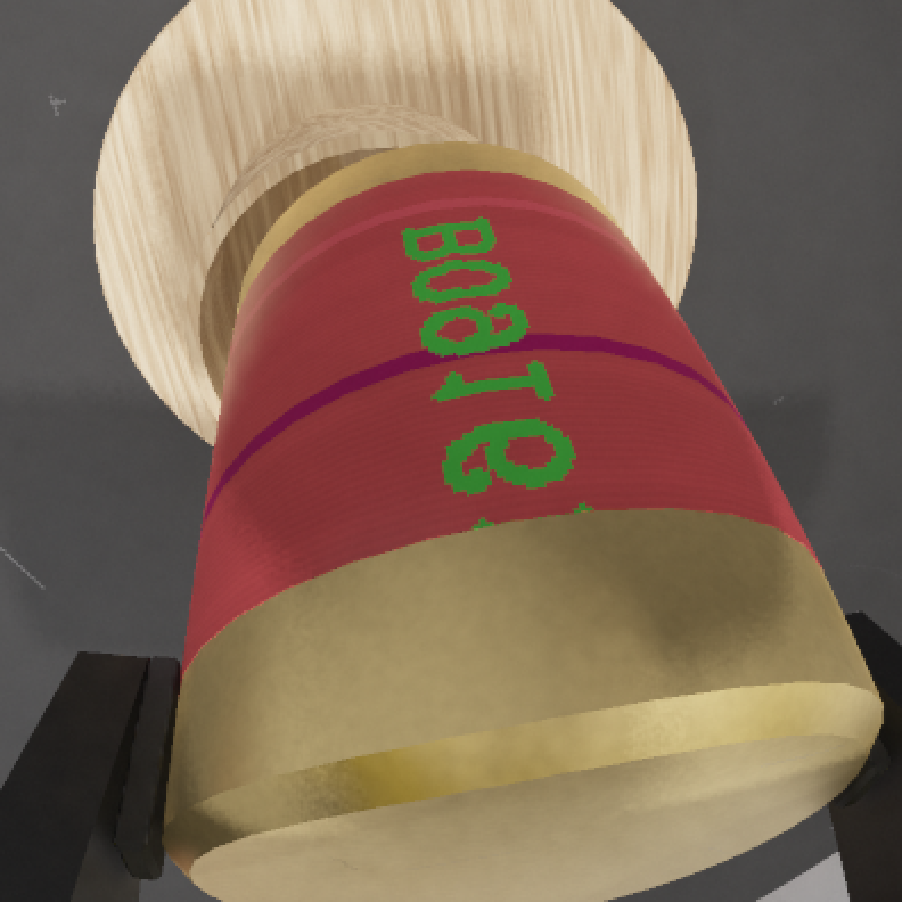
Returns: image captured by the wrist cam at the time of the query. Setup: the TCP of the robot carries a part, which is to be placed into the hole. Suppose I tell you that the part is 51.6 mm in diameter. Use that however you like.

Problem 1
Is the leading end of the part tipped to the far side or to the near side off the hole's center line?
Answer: near side
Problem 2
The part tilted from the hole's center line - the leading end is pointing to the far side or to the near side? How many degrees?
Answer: near side, 11°
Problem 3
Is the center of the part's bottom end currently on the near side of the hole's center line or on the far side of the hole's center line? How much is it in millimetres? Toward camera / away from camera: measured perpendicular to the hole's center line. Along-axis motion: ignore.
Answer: near side, 3.3 mm
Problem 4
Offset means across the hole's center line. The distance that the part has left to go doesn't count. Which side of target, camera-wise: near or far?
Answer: Near.
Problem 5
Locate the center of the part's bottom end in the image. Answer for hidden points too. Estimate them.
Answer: (440, 324)
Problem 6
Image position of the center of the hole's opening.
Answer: (388, 335)
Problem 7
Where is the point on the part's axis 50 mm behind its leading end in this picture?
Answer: (509, 687)
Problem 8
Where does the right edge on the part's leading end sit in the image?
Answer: (617, 283)
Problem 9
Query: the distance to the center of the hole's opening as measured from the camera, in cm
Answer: 10.4 cm
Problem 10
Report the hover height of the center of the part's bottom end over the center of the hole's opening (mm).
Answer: 7.9 mm
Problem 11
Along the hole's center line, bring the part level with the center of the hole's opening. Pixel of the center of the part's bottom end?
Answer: (432, 301)
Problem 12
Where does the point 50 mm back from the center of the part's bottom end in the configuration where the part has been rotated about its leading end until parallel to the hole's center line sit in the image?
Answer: (535, 613)
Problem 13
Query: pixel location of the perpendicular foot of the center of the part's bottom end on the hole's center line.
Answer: (392, 361)
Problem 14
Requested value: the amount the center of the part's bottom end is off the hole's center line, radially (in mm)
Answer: 7.9 mm
